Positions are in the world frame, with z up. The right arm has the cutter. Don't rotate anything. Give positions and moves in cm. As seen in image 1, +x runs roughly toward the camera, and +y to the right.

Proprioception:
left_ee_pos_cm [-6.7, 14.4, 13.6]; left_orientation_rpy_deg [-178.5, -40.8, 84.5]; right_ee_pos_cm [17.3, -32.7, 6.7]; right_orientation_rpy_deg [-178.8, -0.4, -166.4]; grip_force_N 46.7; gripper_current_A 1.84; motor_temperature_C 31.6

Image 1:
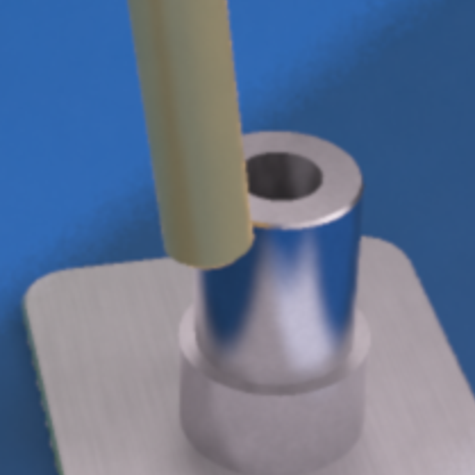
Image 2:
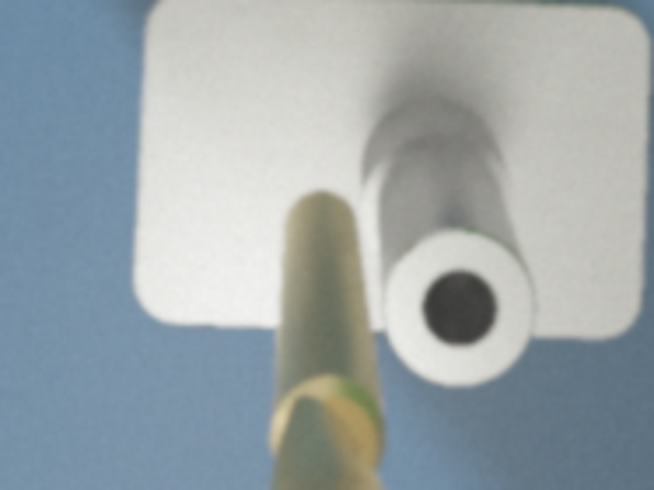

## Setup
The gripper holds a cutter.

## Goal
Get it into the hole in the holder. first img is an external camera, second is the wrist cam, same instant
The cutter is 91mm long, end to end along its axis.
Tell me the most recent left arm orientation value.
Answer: [-178.5, -40.8, 84.5]
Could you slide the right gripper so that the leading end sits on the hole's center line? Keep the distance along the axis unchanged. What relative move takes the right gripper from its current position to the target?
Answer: [-2.0, 0.8, 0.0]
